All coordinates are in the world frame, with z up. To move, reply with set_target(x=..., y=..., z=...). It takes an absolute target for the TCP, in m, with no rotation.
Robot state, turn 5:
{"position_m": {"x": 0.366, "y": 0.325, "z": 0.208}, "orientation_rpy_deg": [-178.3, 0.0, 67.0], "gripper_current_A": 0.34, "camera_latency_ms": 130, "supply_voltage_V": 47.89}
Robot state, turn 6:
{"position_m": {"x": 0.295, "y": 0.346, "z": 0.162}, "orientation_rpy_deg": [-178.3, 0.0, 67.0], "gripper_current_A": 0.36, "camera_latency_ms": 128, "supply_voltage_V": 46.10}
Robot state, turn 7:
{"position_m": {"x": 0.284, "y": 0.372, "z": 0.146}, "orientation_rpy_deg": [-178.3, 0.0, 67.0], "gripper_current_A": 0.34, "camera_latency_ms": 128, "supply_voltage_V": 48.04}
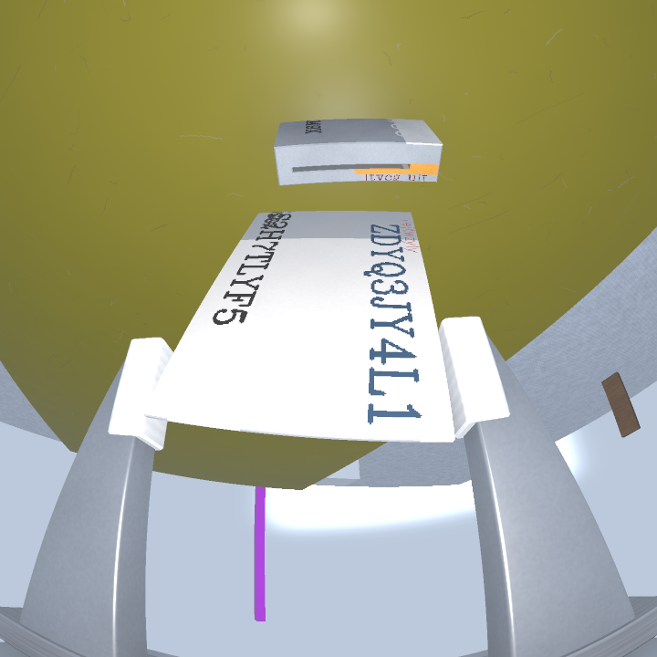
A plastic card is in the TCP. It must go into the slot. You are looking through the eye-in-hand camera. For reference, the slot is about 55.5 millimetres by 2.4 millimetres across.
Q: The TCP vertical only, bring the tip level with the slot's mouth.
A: set_target(x=0.284, y=0.372, z=0.099)

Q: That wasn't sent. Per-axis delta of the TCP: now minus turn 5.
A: {"x": -0.082, "y": 0.047, "z": -0.062}

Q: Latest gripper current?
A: 0.34 A

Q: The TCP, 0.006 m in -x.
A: set_target(x=0.278, y=0.372, z=0.146)
